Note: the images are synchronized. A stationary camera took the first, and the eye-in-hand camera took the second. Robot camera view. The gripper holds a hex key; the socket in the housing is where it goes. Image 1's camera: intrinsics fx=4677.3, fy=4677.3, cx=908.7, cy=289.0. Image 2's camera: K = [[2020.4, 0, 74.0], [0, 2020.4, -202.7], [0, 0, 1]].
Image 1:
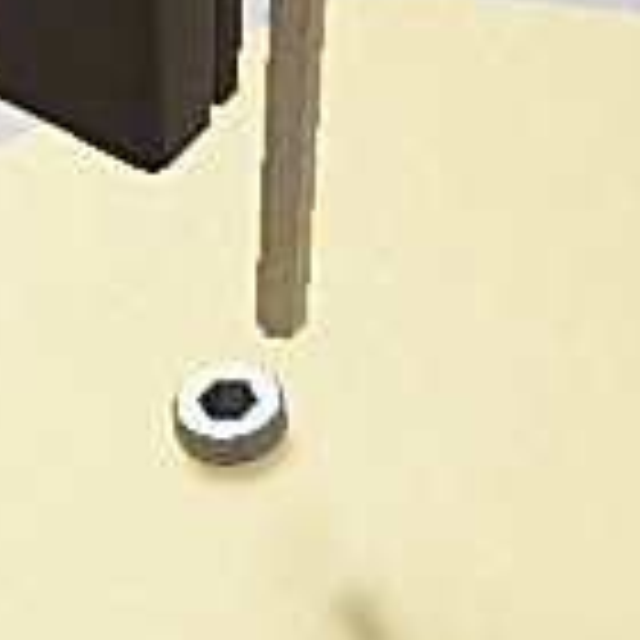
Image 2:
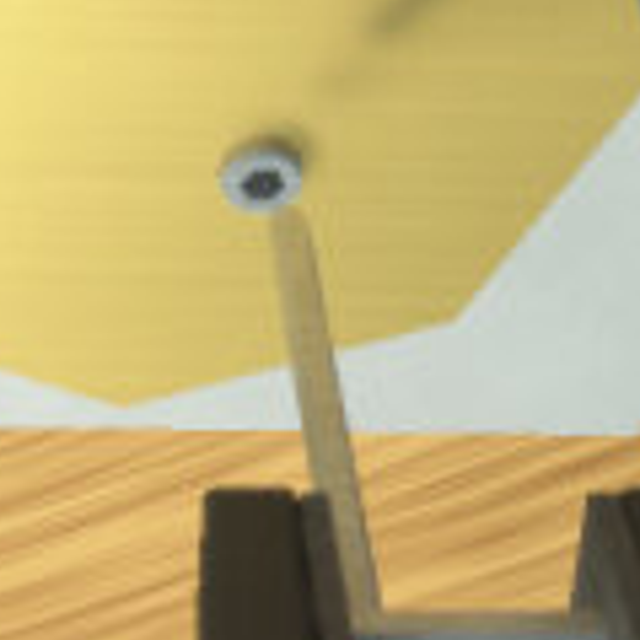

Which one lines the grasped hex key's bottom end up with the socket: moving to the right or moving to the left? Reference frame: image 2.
left

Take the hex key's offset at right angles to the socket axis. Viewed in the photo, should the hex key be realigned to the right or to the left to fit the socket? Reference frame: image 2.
Left

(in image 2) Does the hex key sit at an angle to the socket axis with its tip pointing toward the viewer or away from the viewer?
away

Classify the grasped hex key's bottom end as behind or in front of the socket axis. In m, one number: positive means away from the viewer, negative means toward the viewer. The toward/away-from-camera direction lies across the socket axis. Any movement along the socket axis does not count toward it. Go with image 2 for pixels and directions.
-0.0051

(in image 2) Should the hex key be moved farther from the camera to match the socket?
Yes
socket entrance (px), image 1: x=227, y=399
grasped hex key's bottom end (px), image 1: x=280, y=324
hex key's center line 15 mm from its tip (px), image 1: x=289, y=153
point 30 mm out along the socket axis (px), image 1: x=178, y=47
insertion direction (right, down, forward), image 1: [-0.01, 0.70, 0.71]
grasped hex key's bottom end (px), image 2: x=287, y=220
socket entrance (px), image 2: x=263, y=186
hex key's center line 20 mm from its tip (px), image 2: x=318, y=394
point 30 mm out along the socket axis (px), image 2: x=316, y=473
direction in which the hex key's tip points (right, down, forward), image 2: [-0.01, -0.42, 0.91]
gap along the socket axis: 0.0097 m
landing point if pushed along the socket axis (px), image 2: x=272, y=139
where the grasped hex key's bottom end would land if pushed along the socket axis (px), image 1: x=294, y=432

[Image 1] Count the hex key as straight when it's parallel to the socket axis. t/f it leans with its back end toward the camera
true

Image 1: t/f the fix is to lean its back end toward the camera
false
